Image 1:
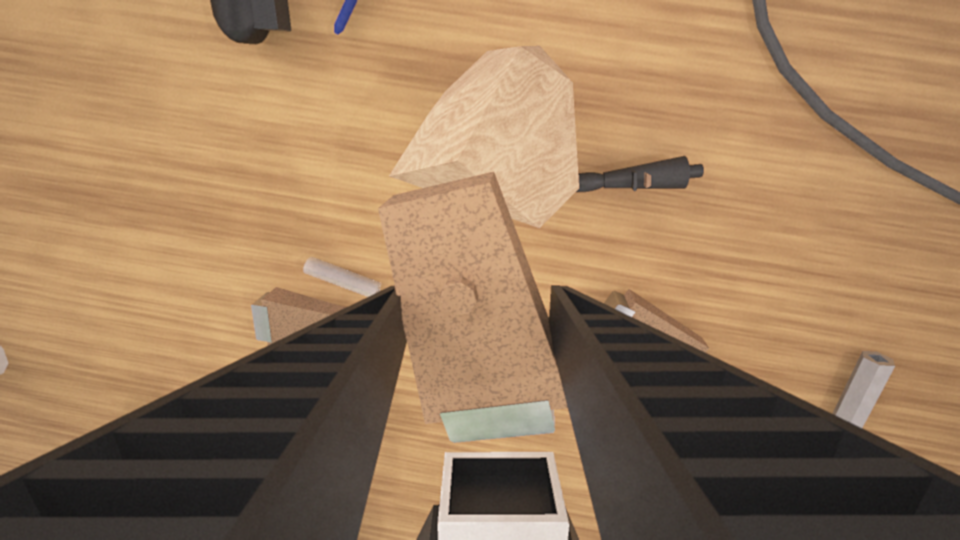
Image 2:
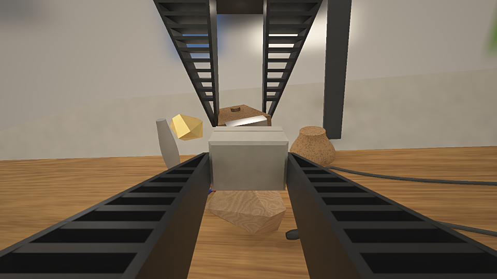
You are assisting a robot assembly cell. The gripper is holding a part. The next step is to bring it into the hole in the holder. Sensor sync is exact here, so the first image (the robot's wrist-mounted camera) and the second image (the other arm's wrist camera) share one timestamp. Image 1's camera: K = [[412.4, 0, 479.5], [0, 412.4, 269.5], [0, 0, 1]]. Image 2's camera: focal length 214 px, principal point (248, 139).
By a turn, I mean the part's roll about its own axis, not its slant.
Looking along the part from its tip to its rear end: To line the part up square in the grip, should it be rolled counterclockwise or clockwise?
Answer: clockwise
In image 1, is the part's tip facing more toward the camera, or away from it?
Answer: away
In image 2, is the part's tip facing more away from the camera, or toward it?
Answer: toward
